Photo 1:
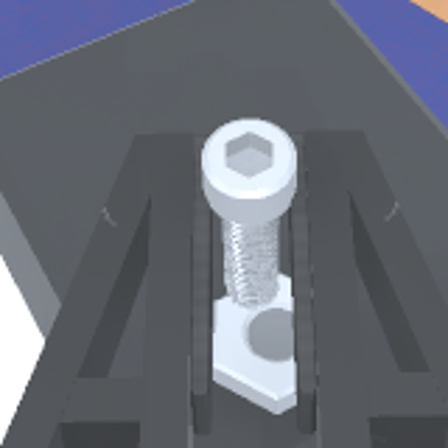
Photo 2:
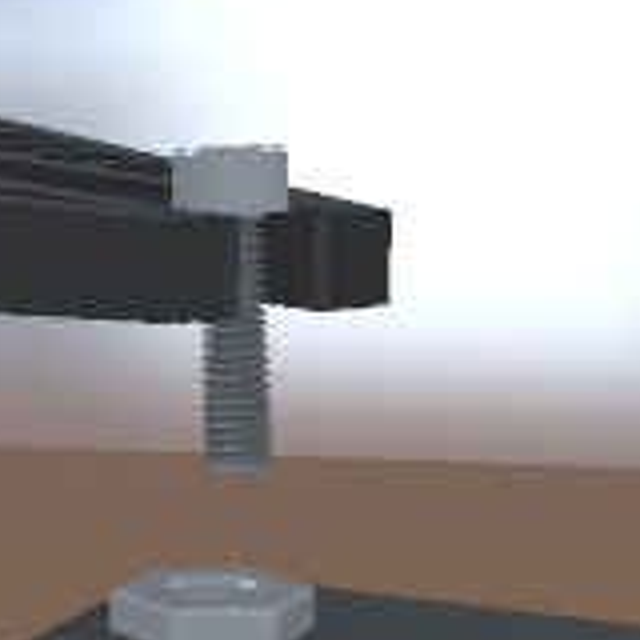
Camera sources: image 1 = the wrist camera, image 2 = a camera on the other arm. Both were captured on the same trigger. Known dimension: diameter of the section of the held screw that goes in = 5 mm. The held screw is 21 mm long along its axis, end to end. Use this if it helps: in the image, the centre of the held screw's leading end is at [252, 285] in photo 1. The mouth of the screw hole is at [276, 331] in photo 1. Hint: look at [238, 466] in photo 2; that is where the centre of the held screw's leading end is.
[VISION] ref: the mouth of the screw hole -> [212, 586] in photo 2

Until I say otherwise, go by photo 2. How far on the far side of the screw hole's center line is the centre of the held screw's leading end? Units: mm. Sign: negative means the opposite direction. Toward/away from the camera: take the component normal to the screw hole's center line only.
+2
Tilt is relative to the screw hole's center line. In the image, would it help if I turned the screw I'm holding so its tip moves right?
No
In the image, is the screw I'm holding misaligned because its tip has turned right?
Yes
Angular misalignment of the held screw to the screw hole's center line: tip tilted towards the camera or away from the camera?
towards
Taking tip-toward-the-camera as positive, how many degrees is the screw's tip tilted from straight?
4 degrees
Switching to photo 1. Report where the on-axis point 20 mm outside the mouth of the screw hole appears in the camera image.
[276, 203]
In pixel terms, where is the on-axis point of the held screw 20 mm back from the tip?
[249, 164]
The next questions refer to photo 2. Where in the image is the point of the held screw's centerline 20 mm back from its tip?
[229, 168]
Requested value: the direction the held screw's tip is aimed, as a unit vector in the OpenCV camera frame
[0.03, 0.99, 0.12]
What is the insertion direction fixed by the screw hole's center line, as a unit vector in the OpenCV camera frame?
[-0.01, 0.98, 0.19]
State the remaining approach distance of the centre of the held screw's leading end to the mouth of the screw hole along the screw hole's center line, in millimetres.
8 mm
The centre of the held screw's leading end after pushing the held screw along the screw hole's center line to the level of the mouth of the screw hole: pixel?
[236, 581]
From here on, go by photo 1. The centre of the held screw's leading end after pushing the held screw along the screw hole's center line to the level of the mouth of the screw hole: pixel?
[253, 333]
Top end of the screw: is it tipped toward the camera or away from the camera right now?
toward
